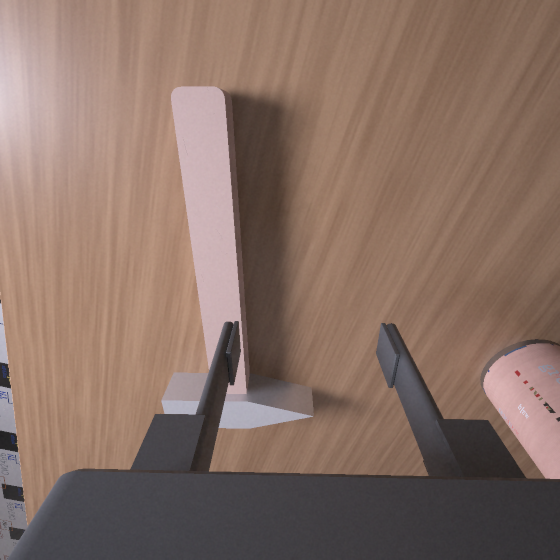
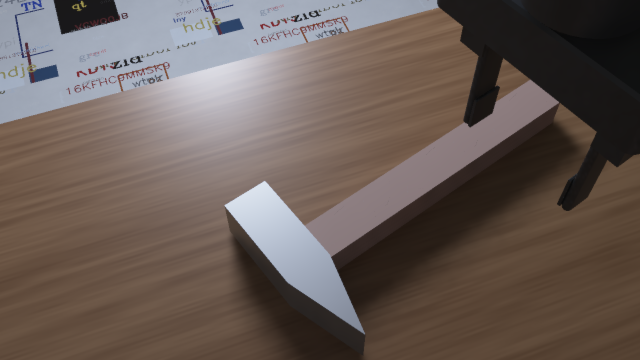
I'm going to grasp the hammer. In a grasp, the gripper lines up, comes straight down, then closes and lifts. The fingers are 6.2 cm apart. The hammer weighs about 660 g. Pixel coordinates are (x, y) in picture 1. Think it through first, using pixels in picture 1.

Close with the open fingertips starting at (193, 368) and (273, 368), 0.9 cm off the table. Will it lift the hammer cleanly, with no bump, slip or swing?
Way in: clear.
The fingers overlap it by 1.3 cm from their tips.
Width at the pads: 2.6 cm
Once gripped, the pads press on it head-on.
Weight: about 660 g
Center of mass: (226, 388), 1.6 cm horizontally from the middle of where it's gripped
The pads can hold that.
Answer: Yes.
